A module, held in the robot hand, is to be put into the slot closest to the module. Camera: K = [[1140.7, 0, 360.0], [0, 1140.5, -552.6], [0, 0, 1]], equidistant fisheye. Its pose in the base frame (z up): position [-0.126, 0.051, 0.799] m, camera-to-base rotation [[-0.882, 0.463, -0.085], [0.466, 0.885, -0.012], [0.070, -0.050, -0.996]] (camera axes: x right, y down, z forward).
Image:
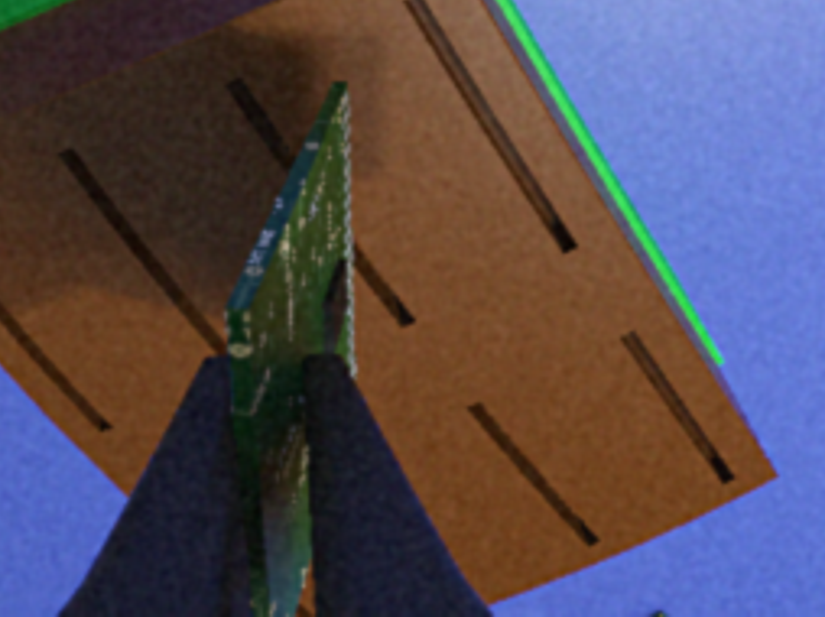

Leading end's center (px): (344, 247)
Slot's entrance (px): (325, 214)
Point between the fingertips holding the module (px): (275, 385)
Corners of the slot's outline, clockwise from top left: (224, 84), (241, 77), (417, 321), (401, 328)
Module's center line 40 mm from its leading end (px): (268, 472)
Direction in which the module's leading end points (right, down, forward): [0.13, 0.18, 0.97]
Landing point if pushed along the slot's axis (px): (341, 210)
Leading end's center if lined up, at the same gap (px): (328, 251)
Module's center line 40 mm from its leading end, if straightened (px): (375, 517)
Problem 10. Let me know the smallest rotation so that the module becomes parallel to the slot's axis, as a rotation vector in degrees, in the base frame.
[-12, -7, 0]
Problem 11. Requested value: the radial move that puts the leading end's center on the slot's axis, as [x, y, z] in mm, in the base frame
[1.7, -0.4, 0.0]
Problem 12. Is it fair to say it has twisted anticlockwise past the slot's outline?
No
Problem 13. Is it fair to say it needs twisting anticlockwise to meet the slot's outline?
Yes
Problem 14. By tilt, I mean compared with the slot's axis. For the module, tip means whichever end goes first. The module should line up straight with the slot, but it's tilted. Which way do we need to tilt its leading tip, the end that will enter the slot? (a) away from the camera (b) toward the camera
b
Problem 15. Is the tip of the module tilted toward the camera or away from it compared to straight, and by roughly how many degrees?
Away from the camera, 8°
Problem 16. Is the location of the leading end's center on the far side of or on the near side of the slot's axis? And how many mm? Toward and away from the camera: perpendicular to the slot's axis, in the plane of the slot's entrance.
Near side, 0.3 mm
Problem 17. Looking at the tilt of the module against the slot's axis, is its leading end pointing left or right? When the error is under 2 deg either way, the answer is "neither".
Right
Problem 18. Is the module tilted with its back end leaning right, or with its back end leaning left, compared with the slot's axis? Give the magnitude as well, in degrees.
Left, 11 deg
